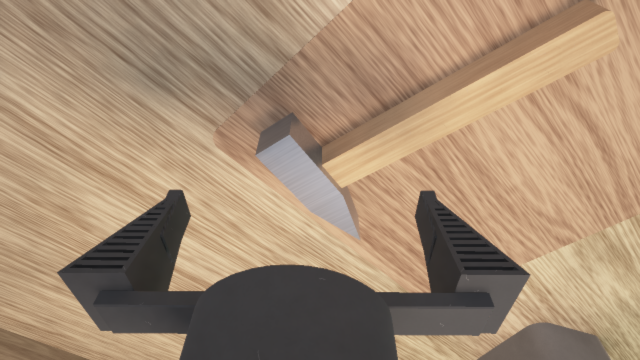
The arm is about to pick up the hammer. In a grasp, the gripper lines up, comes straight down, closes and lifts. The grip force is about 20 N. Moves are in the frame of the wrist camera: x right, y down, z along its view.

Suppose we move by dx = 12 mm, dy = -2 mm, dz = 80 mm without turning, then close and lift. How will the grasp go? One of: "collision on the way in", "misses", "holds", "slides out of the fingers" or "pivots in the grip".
holds

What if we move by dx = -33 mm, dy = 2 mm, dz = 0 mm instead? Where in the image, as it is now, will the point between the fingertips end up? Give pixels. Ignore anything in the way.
(229, 208)

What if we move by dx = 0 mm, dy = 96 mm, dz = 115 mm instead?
(309, 320)

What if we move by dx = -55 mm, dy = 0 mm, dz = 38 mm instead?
(206, 199)

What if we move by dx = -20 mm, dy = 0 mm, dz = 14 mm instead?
(262, 201)
